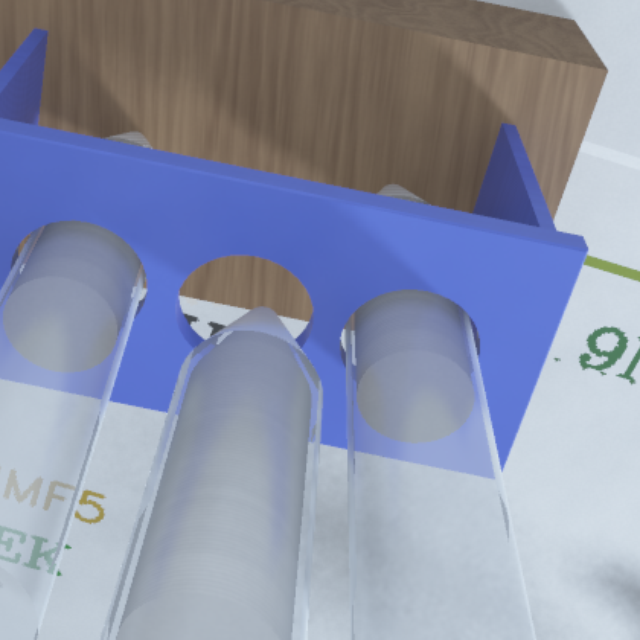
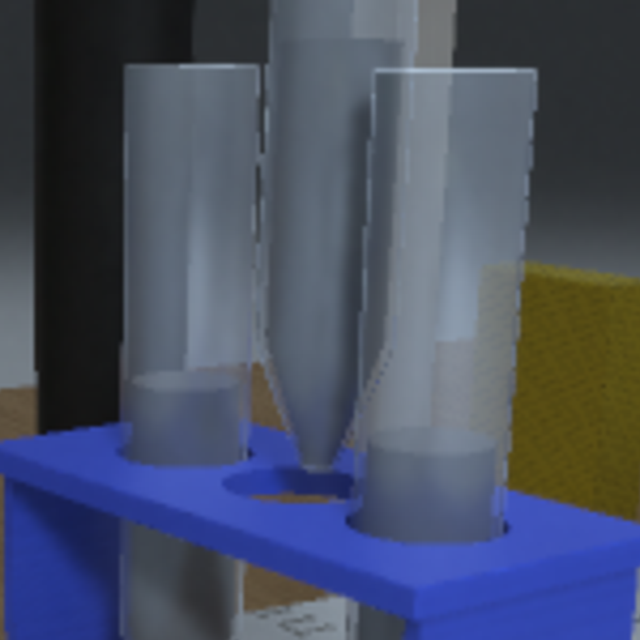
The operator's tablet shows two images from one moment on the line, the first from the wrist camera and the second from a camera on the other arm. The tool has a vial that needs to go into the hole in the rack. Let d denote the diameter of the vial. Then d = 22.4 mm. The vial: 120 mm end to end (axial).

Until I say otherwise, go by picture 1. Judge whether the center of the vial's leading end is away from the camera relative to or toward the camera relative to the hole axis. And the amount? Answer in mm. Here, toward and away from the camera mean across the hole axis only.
Toward, 1.4 mm
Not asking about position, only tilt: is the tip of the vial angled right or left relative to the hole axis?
Right
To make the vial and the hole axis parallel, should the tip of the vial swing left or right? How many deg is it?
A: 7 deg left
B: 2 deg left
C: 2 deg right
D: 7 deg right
B
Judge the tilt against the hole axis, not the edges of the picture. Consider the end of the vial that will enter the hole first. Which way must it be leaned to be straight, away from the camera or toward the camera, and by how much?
Toward the camera, 4°
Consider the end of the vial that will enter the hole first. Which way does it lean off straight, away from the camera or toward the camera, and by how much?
Away from the camera, 4°
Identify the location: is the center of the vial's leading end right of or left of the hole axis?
Right
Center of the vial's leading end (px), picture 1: [262, 320]
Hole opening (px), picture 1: [244, 314]
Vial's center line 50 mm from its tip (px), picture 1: [222, 543]
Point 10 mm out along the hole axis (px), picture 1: [239, 350]
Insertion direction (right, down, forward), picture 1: [0.08, -0.40, 0.91]
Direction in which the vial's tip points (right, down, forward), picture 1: [0.12, -0.33, 0.94]
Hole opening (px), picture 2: [295, 484]
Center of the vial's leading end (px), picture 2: [317, 468]
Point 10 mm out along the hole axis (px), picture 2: [298, 425]
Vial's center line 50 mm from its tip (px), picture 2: [335, 154]
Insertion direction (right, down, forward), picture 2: [0.02, 0.95, 0.30]
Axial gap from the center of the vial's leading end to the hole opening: 3.1 mm
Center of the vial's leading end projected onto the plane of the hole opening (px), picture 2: [317, 487]
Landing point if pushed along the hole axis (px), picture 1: [264, 309]
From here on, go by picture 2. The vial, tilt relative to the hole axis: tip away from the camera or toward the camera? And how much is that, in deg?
Toward, 4 deg
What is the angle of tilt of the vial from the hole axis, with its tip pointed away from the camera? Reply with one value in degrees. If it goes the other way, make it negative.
-4
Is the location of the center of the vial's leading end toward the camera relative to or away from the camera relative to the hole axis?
Toward
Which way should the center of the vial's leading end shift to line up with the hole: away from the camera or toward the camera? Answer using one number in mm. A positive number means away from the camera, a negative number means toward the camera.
+1.2
